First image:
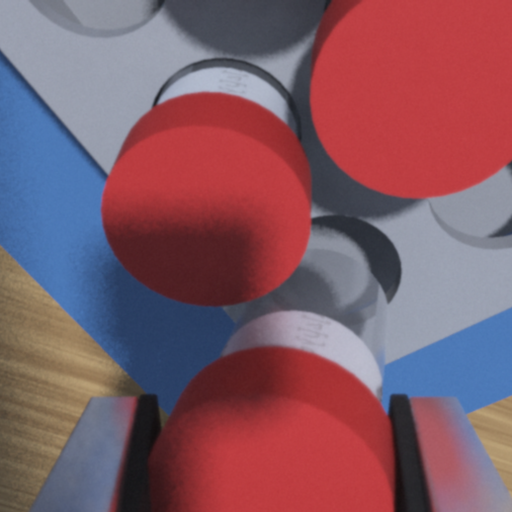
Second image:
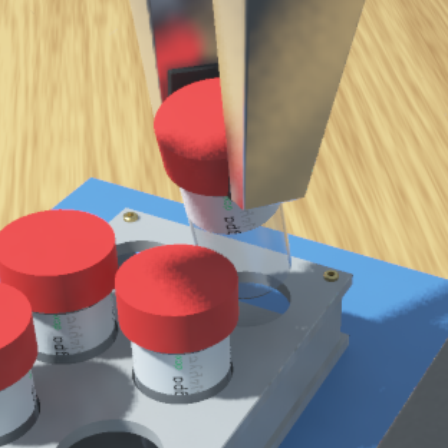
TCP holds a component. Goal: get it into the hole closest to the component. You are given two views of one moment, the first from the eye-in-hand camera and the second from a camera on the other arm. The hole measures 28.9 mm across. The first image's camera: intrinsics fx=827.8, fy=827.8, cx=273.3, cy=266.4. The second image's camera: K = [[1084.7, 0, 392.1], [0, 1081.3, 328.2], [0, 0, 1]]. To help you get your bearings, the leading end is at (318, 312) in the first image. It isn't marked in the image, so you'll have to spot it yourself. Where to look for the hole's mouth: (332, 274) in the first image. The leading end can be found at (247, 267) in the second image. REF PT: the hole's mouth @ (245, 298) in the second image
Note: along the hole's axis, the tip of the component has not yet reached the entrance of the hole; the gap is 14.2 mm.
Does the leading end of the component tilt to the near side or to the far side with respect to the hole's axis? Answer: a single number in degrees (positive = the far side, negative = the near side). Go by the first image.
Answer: +13
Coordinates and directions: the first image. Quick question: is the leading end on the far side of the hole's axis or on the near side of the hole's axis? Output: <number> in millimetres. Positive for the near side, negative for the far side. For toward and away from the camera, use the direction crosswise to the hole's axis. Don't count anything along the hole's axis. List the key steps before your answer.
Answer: The first image: leading end at (318, 312), hole at (332, 274)
The second image: leading end at (247, 267), hole at (245, 298)
Let g be the gap along the axis, d the offset away from the first image's camera, and s the offset to the right in the first image
s ≈ -2.9 mm
In the first image it looks 7.4 mm out along the axis: 0.57 g + 0.82 d + 0.01 s = 7.4
In the second image it looks 0.8 mm across the axis (right is positive): 0.86 d - 0.51 s = 0.8
Solving: g = 14.2 mm, d = -0.8 mm
=> +0.8
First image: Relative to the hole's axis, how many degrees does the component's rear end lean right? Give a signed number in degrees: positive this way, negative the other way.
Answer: -6
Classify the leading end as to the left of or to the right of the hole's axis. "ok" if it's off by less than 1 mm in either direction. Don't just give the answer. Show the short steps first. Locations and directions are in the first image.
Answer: Leading end at (318, 312), hole at (332, 274)
Gap along the axis ≈ 14.2 mm
Pushed straight in, it lands at (318, 271)
Its miss has a component of 14.0 px left
Scale that way ≈ 4.77 px/mm
Offset = 14.0 / 4.77 = 2.9 mm
=> Left
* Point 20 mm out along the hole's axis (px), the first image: (334, 333)
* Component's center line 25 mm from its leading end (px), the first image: (301, 374)
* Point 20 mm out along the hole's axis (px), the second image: (244, 246)
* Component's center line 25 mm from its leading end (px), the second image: (235, 209)
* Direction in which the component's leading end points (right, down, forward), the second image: [0.03, 0.62, 0.78]
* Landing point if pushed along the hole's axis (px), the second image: (247, 303)
